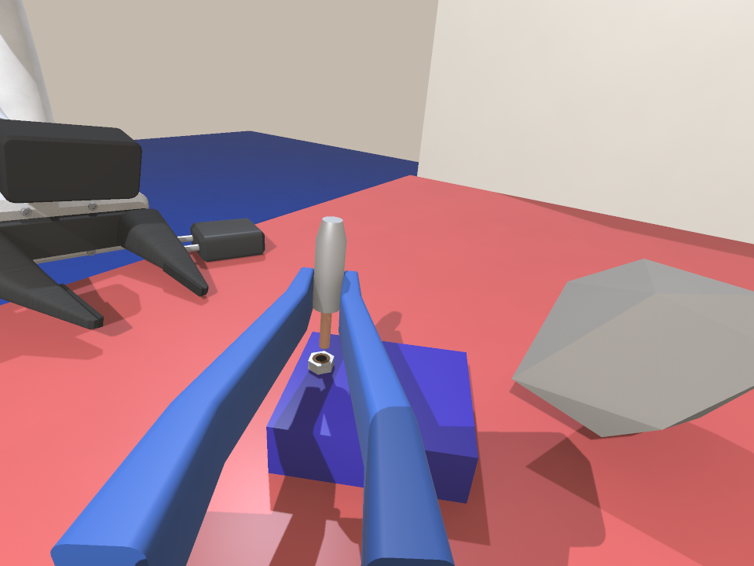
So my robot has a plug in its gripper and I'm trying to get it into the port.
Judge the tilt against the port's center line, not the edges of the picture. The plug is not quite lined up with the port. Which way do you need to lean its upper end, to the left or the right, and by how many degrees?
To the left, 1.6°
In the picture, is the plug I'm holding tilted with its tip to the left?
Yes
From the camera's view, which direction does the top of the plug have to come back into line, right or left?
Left
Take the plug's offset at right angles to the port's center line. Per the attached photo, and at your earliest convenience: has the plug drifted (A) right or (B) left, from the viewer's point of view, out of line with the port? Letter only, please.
A
